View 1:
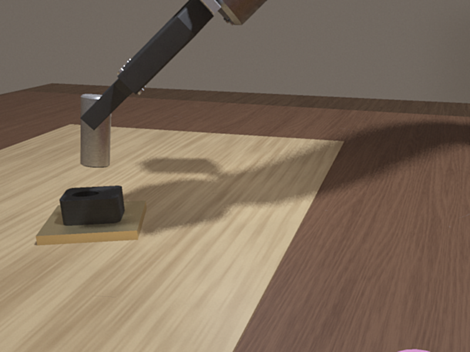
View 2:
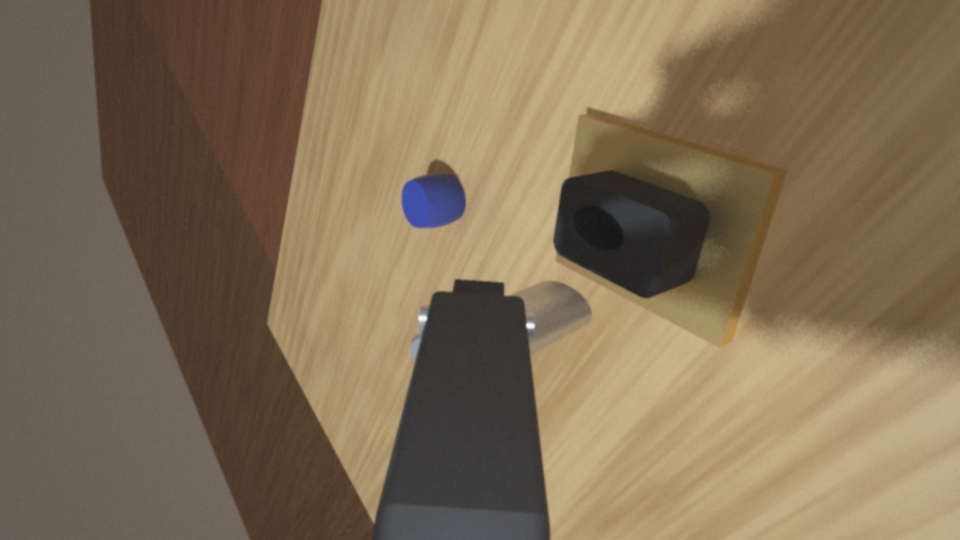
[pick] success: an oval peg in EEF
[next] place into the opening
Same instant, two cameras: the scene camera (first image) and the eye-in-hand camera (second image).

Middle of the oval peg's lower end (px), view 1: (95, 165)
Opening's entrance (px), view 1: (85, 193)
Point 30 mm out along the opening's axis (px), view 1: (80, 155)
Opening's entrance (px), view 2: (595, 228)
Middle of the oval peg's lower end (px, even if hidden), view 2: (563, 302)
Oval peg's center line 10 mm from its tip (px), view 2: (543, 312)
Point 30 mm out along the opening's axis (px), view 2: (527, 246)
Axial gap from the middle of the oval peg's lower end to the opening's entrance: 2.61 cm
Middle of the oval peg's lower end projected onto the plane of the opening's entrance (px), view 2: (620, 282)
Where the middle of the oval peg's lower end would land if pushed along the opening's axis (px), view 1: (99, 198)
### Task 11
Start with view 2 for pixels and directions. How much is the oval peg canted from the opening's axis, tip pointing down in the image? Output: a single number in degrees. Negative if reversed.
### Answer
-3
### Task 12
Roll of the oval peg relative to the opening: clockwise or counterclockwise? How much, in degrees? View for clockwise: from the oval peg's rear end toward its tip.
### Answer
Counterclockwise, 3°
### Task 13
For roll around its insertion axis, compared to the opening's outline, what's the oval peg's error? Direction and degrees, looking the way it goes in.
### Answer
Counterclockwise 3°
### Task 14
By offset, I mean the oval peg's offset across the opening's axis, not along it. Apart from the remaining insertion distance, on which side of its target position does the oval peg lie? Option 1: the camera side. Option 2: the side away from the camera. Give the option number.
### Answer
1
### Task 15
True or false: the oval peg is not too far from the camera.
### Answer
True
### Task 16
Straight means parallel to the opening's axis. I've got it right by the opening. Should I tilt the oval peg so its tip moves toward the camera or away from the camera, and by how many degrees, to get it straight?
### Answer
Tip toward the camera, 7°
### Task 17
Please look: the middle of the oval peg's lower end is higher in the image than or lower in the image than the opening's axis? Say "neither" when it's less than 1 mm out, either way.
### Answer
Lower
